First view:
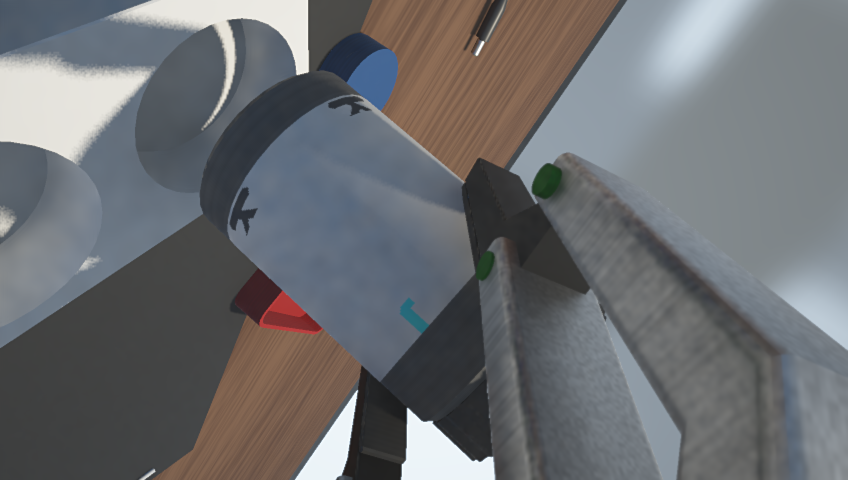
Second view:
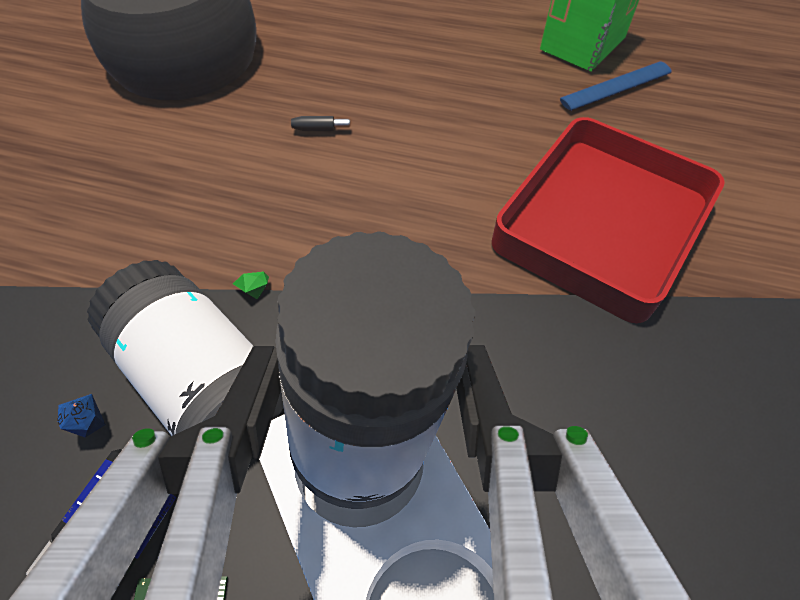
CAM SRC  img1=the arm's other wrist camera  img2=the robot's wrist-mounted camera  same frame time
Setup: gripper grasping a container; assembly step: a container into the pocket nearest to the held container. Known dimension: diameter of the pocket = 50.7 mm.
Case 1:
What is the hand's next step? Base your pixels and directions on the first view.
Swing the container's rear end 4° up in the image and 6° towards the camera, pivoting on its leading end. Shift the container 1.5 mm towards the camera. Then slide it straight in.
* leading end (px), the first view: x=275, y=148
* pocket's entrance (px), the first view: x=226, y=113
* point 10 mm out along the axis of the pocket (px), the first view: x=252, y=133
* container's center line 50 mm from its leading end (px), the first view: x=418, y=276
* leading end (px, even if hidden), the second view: x=357, y=440
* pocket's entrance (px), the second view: x=359, y=458
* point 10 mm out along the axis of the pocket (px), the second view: x=357, y=450
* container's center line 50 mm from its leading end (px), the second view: x=367, y=377
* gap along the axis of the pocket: 17.0 mm
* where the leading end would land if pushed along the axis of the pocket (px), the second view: x=360, y=454
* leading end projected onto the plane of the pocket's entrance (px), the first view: x=230, y=114
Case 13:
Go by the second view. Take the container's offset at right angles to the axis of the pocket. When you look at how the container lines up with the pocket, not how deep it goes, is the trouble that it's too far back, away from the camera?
Yes
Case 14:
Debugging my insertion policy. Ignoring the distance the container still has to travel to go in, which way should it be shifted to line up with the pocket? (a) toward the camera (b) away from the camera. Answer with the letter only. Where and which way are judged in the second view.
a
